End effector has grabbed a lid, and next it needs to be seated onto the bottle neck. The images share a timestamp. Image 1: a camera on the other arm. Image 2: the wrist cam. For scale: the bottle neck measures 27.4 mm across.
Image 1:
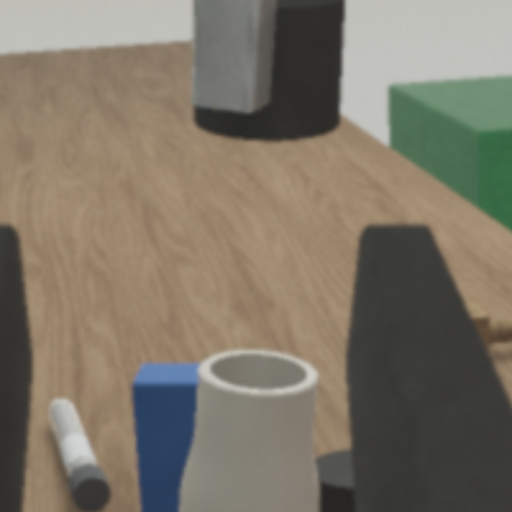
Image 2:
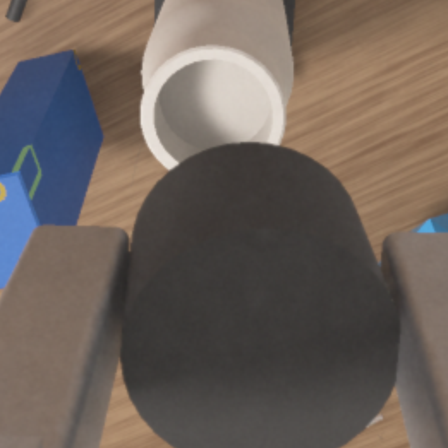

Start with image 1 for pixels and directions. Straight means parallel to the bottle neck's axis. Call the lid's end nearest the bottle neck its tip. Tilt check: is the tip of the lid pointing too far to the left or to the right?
right
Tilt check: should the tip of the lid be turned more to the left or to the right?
left
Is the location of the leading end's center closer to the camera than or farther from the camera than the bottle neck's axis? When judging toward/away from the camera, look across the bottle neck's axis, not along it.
closer
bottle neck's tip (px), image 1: (258, 371)
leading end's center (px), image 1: (266, 122)
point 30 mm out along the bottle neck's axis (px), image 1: (267, 245)
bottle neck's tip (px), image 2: (213, 117)
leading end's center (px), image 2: (247, 249)
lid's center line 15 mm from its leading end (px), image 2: (254, 304)
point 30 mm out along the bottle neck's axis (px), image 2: (207, 173)
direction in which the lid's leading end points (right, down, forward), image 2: [-0.03, -0.40, 0.92]
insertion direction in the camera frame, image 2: [0.03, -0.38, 0.93]
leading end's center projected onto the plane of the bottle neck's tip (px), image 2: (247, 118)
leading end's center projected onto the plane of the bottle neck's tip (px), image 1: (249, 380)
